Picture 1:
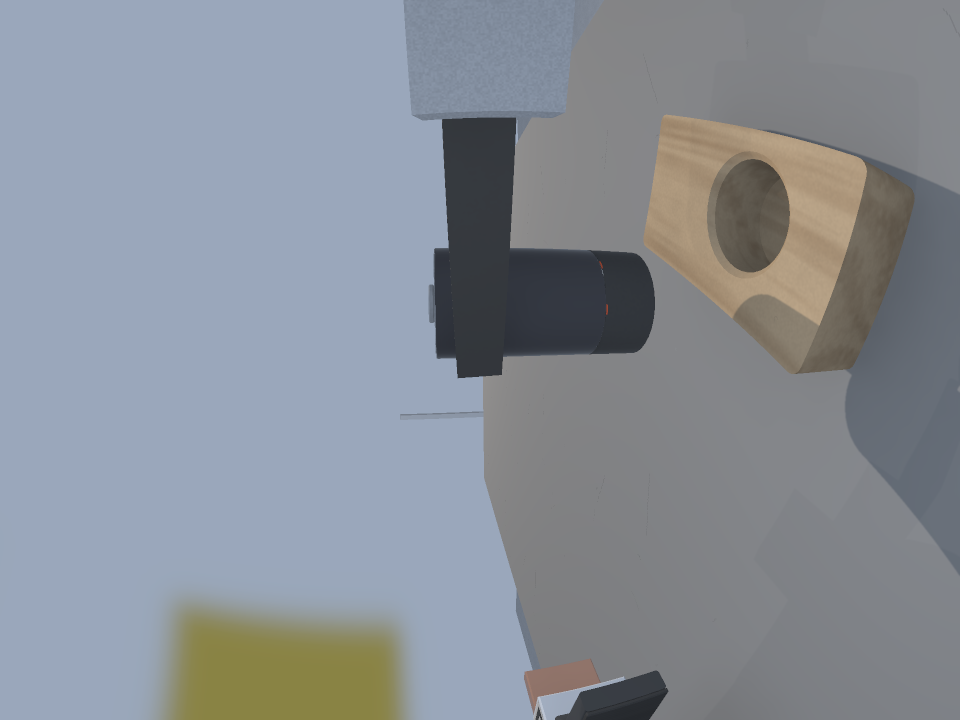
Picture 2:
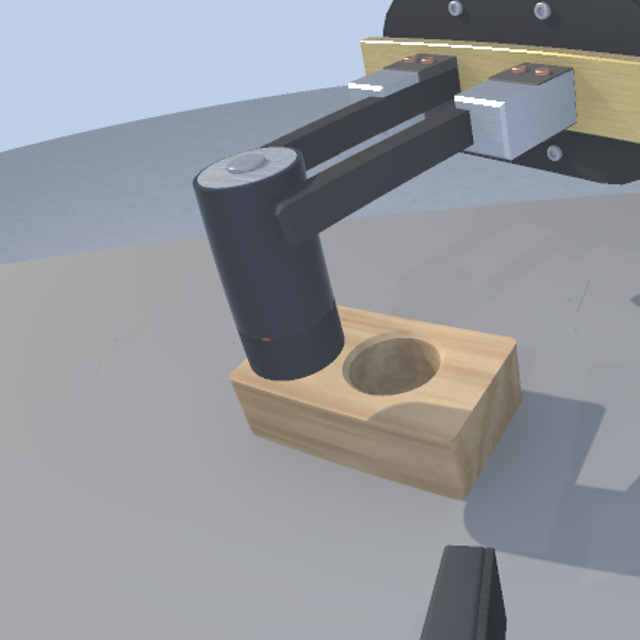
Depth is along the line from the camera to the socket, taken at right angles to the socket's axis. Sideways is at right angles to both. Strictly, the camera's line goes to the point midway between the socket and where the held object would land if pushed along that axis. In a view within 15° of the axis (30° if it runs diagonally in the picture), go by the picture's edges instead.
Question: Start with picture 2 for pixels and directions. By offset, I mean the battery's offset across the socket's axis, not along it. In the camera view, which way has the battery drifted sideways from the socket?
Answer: To the left
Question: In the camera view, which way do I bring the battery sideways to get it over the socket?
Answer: To the right
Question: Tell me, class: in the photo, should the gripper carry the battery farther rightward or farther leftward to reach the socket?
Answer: It should carry it farther rightward.
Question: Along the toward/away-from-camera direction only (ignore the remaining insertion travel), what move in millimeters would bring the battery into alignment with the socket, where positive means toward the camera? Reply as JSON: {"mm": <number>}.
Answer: {"mm": -15.9}
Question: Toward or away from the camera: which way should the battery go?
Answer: Away from the camera
